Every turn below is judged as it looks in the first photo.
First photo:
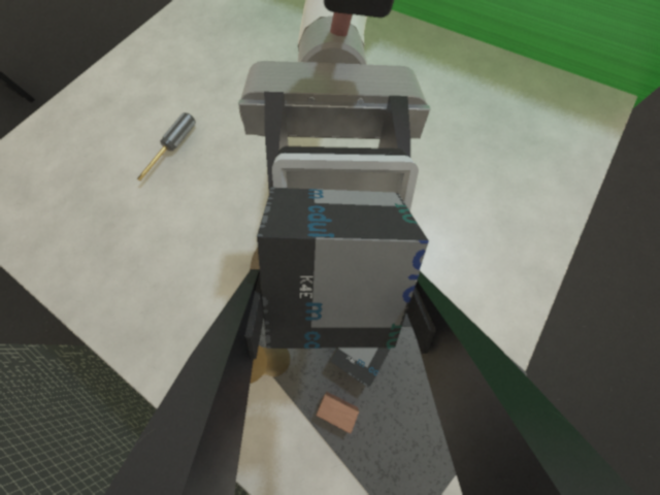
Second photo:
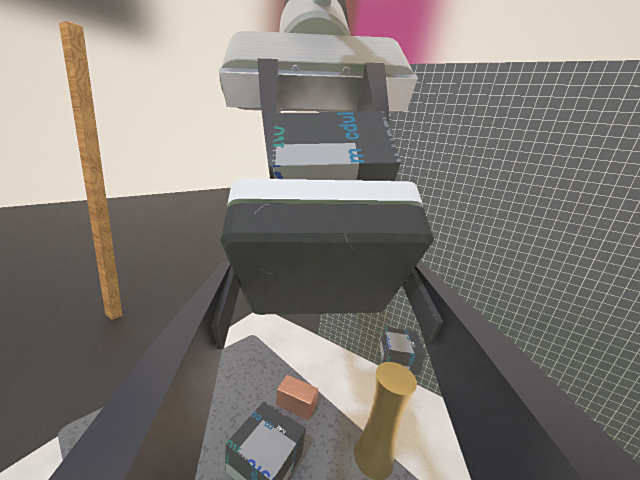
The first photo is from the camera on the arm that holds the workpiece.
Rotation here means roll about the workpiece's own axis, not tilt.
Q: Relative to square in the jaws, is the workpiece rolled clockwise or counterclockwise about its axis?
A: Clockwise
